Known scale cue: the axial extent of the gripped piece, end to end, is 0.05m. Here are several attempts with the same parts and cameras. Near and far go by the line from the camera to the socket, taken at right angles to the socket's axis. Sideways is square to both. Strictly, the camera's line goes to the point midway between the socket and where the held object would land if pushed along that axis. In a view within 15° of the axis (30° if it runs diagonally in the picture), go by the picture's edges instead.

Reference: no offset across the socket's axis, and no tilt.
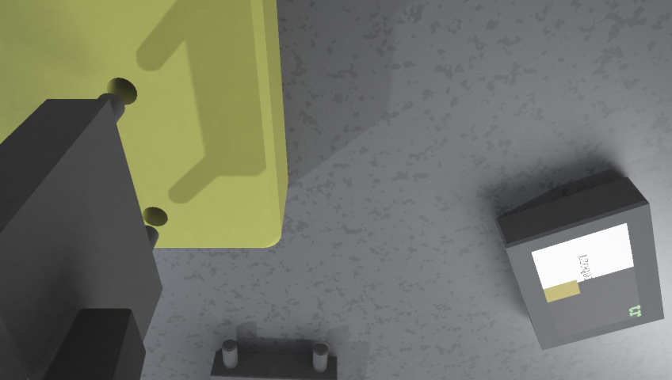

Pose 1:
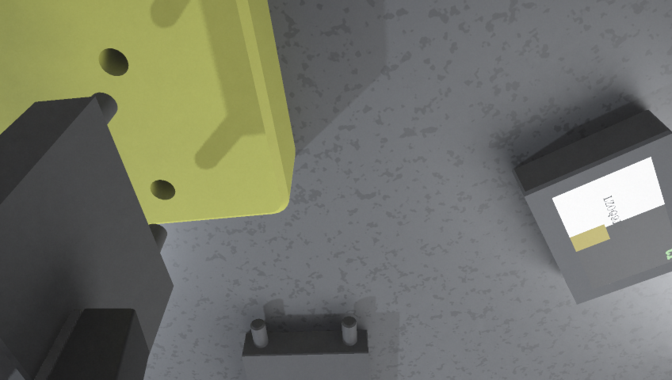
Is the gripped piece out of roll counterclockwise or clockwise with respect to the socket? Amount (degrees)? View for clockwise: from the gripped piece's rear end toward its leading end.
clockwise, 0.7 deg
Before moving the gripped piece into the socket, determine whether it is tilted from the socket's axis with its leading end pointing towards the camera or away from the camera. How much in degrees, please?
towards, 0.4 deg
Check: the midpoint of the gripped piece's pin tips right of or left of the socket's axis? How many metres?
right, 0.003 m
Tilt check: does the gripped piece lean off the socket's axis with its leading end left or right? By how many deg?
0.0 deg
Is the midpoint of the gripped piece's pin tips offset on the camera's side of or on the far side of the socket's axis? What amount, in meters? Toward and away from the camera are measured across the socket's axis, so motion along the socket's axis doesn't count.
far side, 0.003 m
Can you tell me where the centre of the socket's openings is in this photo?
[140, 131]
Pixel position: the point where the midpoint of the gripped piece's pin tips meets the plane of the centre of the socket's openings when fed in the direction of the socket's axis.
[147, 147]
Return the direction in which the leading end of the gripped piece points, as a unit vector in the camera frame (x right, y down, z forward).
[0.01, -0.59, 0.81]

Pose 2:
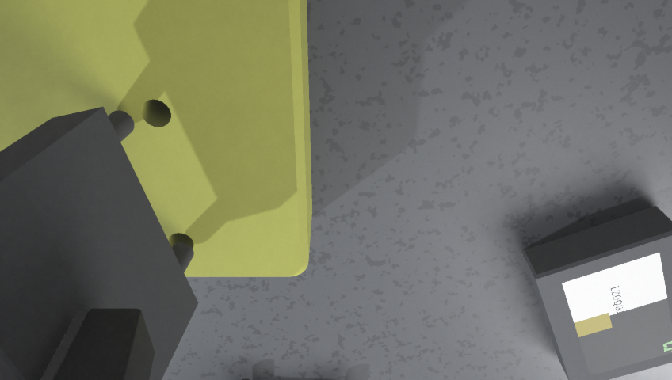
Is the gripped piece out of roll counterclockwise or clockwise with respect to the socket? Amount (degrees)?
counterclockwise, 13.9 deg
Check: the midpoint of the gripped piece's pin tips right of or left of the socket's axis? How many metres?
left, 0.002 m
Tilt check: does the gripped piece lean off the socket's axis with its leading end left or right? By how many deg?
right, 5.1 deg
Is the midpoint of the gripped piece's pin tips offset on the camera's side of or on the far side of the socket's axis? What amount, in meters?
far side, 0.002 m
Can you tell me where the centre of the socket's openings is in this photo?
[169, 183]
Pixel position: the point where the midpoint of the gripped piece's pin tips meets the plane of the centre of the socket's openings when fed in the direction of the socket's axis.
[157, 186]
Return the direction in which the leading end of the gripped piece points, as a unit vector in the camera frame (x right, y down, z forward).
[0.10, -0.50, 0.86]

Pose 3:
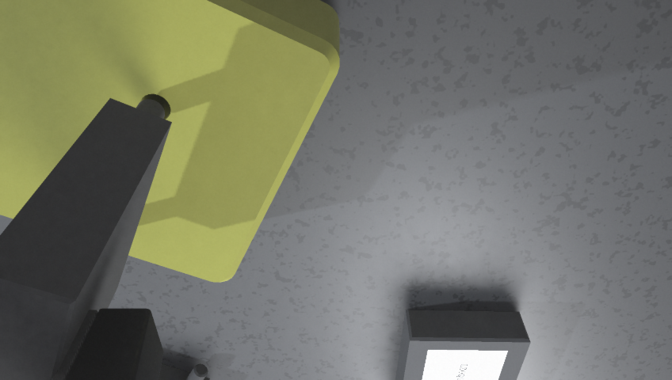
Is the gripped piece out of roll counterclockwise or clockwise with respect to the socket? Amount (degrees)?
0.0 deg
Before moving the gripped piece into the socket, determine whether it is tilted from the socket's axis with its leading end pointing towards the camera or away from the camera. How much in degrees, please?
towards, 0.4 deg
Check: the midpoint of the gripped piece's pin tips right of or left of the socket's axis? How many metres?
0.000 m
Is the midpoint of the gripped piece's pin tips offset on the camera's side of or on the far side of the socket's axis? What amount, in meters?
0.000 m
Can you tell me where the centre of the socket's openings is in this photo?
[136, 169]
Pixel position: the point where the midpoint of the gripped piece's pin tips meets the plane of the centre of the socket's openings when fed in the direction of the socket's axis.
[135, 168]
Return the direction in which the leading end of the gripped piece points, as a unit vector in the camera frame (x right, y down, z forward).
[0.00, -0.59, 0.81]

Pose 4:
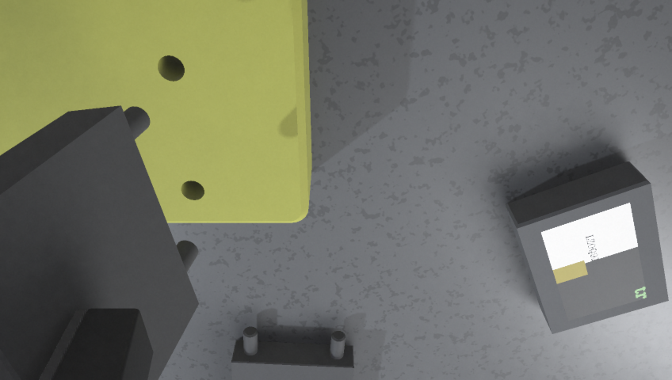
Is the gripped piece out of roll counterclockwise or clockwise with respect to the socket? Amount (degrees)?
counterclockwise, 9.6 deg
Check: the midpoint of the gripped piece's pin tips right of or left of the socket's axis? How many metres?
right, 0.002 m
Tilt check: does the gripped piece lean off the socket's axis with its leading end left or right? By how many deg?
right, 8.0 deg
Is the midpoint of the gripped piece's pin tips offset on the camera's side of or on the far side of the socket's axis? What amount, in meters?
far side, 0.003 m
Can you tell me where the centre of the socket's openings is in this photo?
[182, 133]
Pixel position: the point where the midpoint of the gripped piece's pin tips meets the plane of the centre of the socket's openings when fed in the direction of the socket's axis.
[186, 147]
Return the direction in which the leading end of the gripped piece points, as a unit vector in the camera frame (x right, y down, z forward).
[0.15, -0.51, 0.85]

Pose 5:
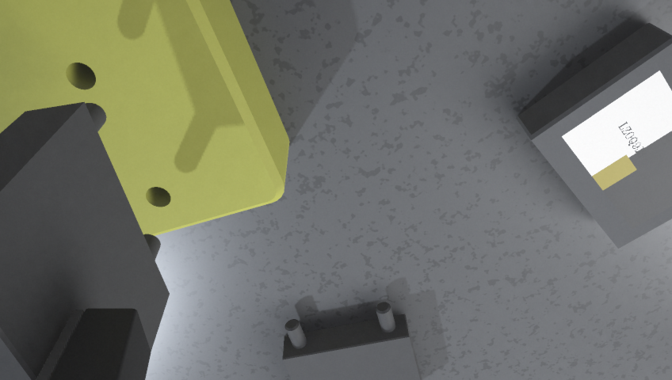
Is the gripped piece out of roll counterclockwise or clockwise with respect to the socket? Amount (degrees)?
clockwise, 9.6 deg
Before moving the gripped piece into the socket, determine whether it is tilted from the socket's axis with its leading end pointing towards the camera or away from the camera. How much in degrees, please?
away, 2.2 deg
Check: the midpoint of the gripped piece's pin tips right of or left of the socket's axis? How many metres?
right, 0.005 m
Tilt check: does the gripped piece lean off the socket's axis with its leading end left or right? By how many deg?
0.0 deg
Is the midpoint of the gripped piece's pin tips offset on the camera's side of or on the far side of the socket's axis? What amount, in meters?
far side, 0.002 m
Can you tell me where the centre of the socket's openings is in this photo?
[122, 141]
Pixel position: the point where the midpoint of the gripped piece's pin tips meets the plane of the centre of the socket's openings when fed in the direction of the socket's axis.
[137, 158]
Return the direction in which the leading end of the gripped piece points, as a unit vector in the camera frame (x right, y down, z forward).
[-0.04, -0.54, 0.84]

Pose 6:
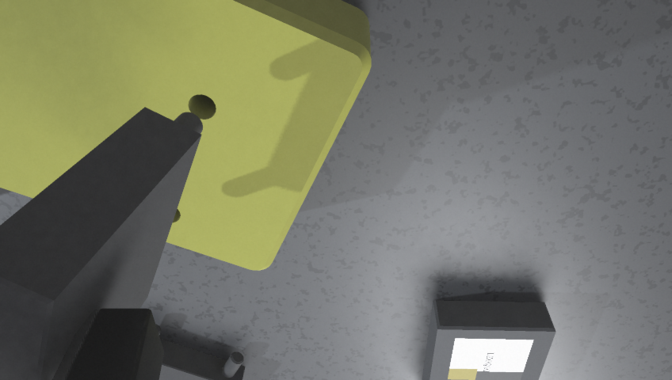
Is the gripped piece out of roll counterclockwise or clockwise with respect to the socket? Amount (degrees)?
clockwise, 0.3 deg
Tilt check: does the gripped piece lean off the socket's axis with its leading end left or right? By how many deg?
right, 8.6 deg
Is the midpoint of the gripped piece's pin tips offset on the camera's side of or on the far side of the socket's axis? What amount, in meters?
camera's side, 0.002 m
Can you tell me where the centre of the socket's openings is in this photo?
[184, 164]
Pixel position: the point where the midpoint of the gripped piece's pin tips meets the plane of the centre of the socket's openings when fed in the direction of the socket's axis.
[186, 156]
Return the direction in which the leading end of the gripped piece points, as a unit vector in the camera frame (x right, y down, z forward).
[0.18, -0.53, 0.83]

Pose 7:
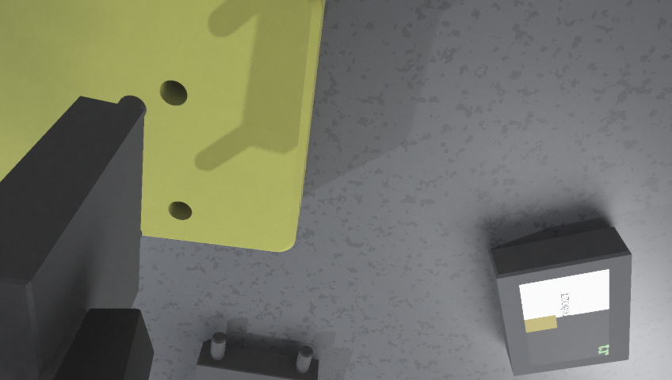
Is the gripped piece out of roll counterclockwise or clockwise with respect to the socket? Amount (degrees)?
clockwise, 6.3 deg
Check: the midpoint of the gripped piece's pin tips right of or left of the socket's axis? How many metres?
left, 0.006 m
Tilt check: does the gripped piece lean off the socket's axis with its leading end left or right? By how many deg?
left, 1.9 deg
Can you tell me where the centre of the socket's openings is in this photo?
[177, 156]
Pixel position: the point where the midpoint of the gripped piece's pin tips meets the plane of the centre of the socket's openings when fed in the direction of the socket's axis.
[151, 145]
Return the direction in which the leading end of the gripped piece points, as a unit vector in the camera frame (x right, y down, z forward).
[0.00, -0.58, 0.81]
